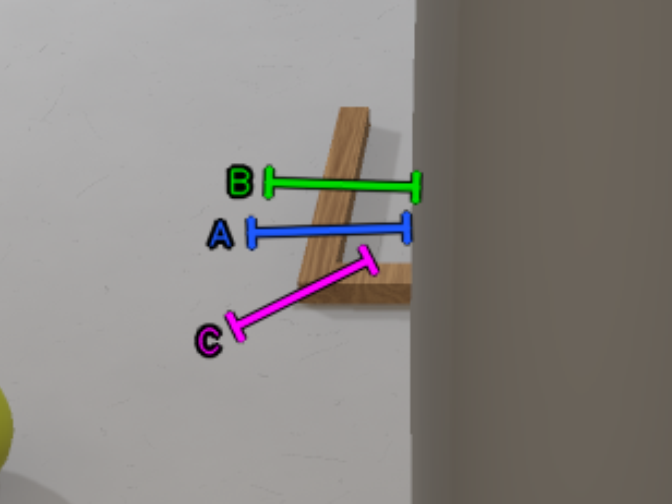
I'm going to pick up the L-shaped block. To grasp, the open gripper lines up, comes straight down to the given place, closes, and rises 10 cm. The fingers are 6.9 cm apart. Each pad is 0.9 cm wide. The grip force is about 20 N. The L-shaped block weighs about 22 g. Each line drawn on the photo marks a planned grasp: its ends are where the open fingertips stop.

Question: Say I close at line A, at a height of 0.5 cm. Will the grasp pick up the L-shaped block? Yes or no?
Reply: Yes
